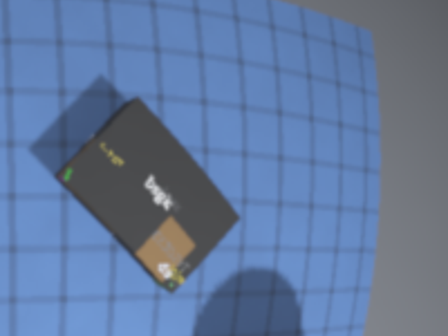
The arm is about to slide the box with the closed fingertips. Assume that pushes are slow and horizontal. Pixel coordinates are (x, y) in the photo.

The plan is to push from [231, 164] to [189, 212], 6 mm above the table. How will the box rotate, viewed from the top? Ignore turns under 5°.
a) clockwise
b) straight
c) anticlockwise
a
